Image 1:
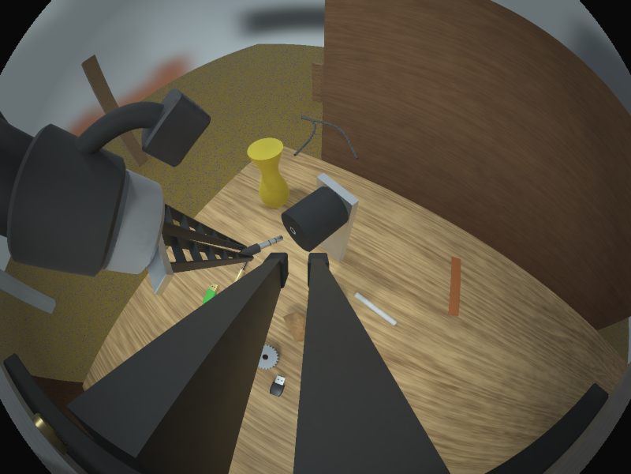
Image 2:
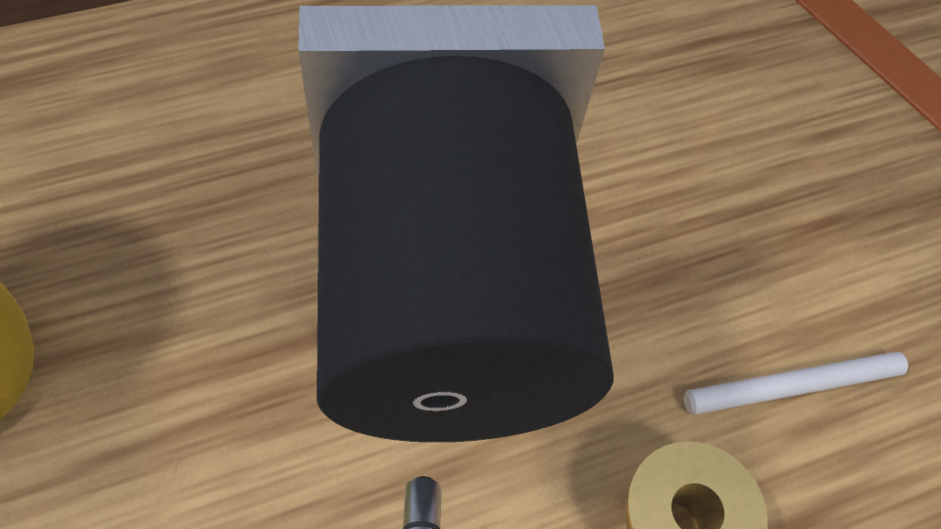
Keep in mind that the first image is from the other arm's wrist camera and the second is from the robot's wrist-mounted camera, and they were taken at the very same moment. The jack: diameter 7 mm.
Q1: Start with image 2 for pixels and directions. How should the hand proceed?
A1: Tilt the gripped connector's rear end 4° right and 17° away from the camera, pivoting on its leading end. Shift the gripped connector 4 mm right and 4 mm toward the camera. Then slide it straight in.
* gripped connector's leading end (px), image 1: [282, 237]
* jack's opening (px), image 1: [292, 230]
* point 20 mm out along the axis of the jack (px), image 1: [278, 241]
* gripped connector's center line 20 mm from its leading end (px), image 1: [266, 244]
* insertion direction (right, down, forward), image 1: [0.74, -0.58, 0.33]
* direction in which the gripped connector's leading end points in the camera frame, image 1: [0.77, -0.36, 0.53]
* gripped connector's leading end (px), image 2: [423, 482]
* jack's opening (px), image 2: [440, 401]
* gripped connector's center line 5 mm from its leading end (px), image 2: [422, 508]
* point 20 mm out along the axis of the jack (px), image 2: [446, 515]
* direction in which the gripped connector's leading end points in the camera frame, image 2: [0.00, -0.71, 0.70]
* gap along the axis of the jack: 13 mm
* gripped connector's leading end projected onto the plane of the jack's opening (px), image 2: [420, 410]
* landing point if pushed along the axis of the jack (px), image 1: [291, 230]
